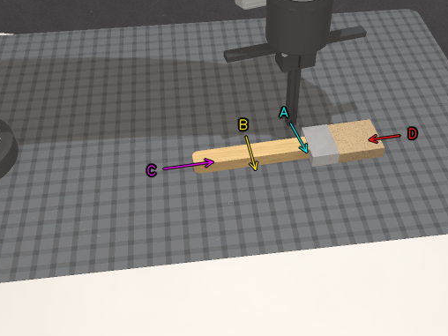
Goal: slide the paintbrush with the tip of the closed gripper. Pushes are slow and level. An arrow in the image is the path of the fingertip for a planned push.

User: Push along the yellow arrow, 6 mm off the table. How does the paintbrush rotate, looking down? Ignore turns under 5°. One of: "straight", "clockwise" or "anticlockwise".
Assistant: anticlockwise

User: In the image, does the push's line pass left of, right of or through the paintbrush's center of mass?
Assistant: Left of it

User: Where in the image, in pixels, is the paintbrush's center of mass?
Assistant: (303, 147)

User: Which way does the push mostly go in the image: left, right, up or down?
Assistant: down

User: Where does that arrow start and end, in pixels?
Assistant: From (246, 136) to (255, 169)
